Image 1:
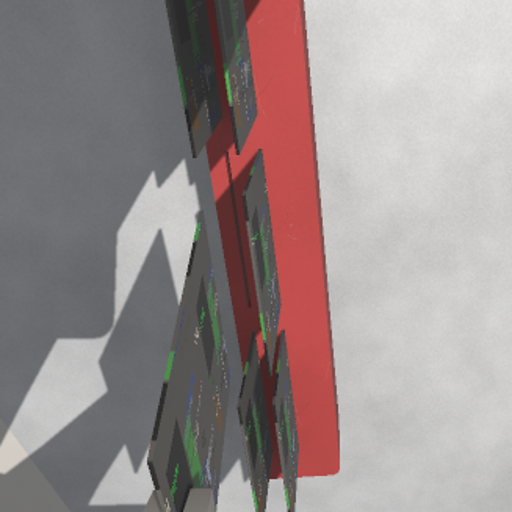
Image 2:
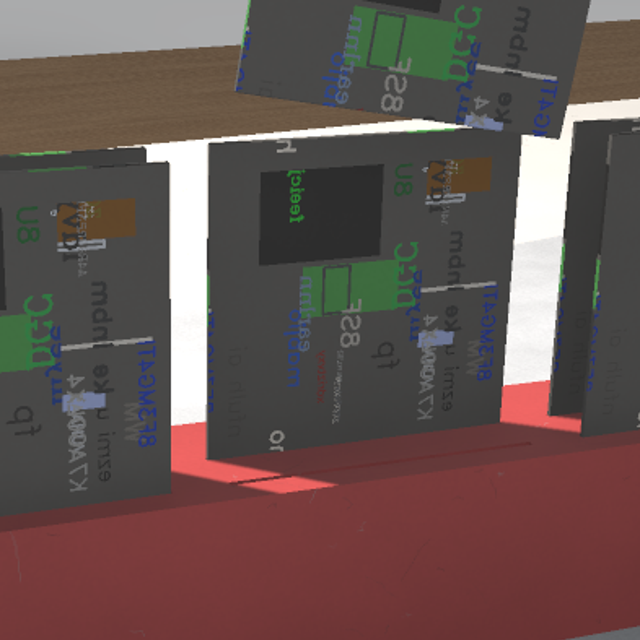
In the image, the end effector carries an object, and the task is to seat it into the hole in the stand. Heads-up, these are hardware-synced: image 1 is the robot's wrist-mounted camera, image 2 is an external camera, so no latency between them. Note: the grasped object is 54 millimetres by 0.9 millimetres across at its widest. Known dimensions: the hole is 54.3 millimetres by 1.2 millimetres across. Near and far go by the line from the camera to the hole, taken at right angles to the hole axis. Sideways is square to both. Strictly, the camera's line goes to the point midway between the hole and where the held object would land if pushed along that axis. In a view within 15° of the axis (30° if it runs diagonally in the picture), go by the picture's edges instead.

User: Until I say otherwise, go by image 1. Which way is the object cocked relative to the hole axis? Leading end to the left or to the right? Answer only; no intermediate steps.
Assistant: left
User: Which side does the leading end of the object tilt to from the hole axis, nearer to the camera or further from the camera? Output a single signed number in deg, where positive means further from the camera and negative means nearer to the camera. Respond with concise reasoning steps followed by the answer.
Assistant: Leading end at (216, 302)
50 mm back along its center line: (198, 428)
If it were straight, that would be at (185, 397)
The difference has a component of 27.5 px further from the camera
At about 3.76 px/mm, that's 27.5 / 3.76 = 7.3 mm
Its back end leans asin(7.3 / 50) = 8° that way, so its leading end points nearer to the camera
Final answer: -8
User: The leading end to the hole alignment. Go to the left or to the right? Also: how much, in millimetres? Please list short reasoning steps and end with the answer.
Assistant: Leading end at (216, 302), hole at (238, 234)
Gap along the axis ≈ 56.2 mm
Pushed straight in, it lands at (238, 234)
Its miss has a component of 0.0 px to the right
Scale that way ≈ 3.03 px/mm
Offset = 0.0 / 3.03 = 0.0 mm
Final answer: 0.0 mm
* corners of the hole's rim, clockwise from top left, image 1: (224, 154), (228, 154), (251, 304), (247, 305)
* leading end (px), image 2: (402, 116)
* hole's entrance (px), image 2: (385, 462)
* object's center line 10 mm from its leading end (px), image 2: (416, 49)
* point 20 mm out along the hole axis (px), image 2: (391, 346)
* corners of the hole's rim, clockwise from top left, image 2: (234, 481), (523, 442), (527, 445), (237, 484)
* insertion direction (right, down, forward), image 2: [-0.02, 0.92, 0.39]
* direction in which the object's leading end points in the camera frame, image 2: [-0.17, 0.94, 0.30]
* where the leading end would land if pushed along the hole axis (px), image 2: (385, 462)
